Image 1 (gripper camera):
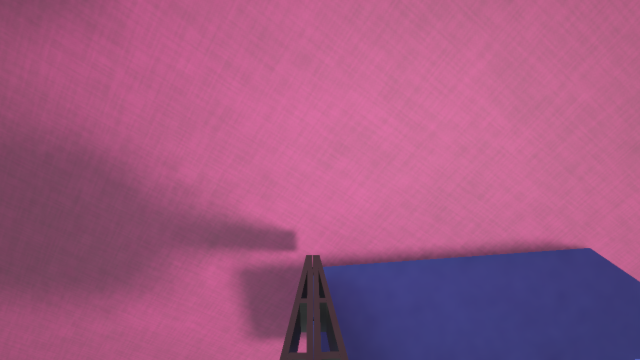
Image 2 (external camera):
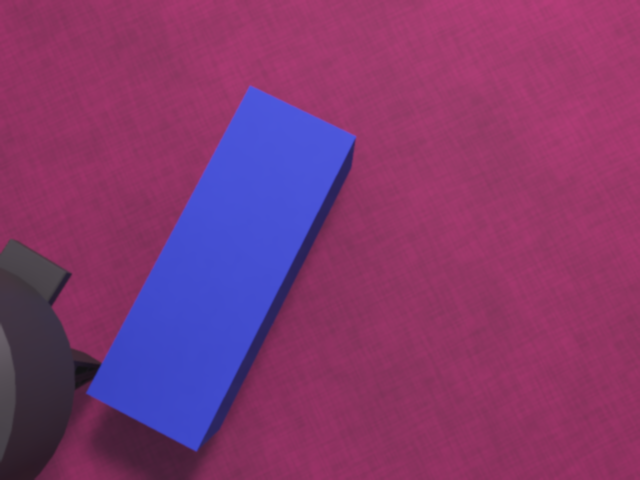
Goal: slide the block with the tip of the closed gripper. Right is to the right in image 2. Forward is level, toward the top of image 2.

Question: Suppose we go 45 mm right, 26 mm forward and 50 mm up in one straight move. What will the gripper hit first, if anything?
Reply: The block
